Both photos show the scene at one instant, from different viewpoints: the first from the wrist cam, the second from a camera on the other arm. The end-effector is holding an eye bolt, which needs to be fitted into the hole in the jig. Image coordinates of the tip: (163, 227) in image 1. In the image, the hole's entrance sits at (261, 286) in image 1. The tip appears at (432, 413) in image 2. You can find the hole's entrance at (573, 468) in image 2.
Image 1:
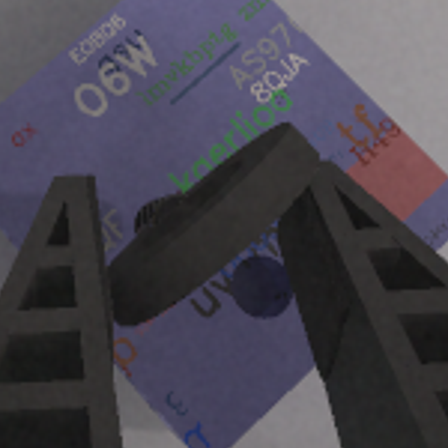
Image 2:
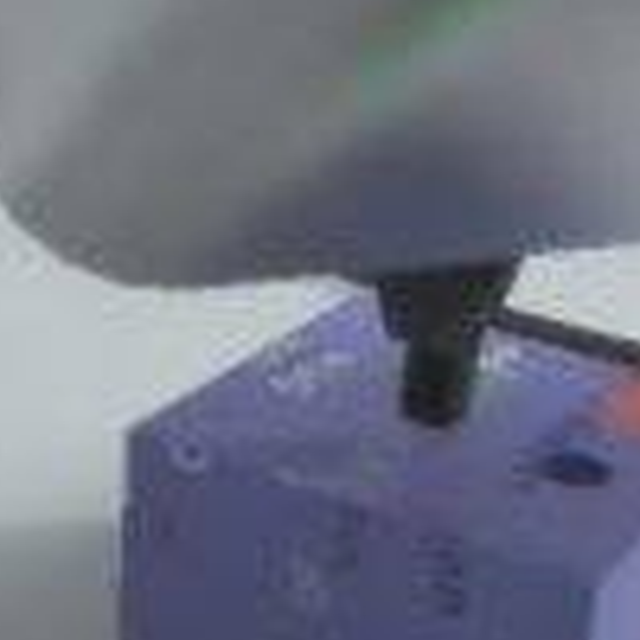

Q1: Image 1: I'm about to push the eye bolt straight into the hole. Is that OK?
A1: No. Swing the eye bolt's tail end 2.7 degrees left and 2.2 degrees up in the image, pivoting on its tip. Move the eye bolt 13.2 mm right and 7.6 mm down in the image. Then guide it straight in.
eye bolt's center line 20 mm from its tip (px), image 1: (198, 224)
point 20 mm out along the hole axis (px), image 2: (599, 289)
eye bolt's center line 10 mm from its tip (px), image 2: (447, 326)
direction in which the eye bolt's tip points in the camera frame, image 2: [-0.12, 0.89, 0.45]
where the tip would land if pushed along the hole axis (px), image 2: (428, 448)
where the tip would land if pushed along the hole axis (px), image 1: (159, 229)
